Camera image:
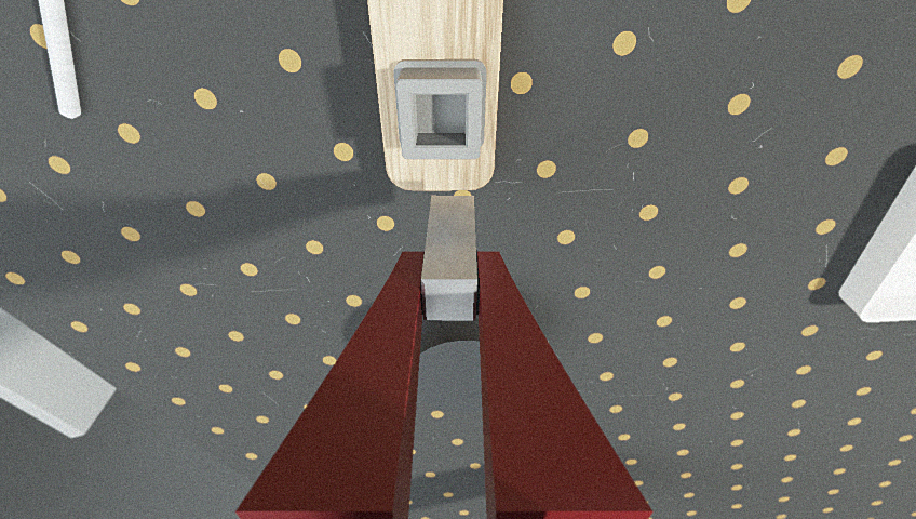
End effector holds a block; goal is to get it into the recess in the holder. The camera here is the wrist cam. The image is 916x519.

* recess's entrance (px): (440, 121)
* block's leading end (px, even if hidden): (452, 212)
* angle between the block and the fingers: 3°
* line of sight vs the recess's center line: 22°
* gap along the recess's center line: 2.0 mm
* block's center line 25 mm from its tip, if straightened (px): (452, 253)
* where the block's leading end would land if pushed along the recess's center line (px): (452, 209)
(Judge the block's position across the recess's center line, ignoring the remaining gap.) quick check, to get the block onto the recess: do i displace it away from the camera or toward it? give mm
toward the camera, 33.7 mm
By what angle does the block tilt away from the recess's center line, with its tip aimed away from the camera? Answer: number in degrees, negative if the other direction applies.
2
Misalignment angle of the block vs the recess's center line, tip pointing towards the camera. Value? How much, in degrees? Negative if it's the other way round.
-2
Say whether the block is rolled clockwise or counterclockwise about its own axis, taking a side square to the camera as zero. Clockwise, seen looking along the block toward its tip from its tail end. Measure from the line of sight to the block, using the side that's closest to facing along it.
counterclockwise
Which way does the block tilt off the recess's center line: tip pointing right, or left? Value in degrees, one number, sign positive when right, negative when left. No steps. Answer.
1
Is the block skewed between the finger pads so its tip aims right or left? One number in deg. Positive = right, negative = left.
1
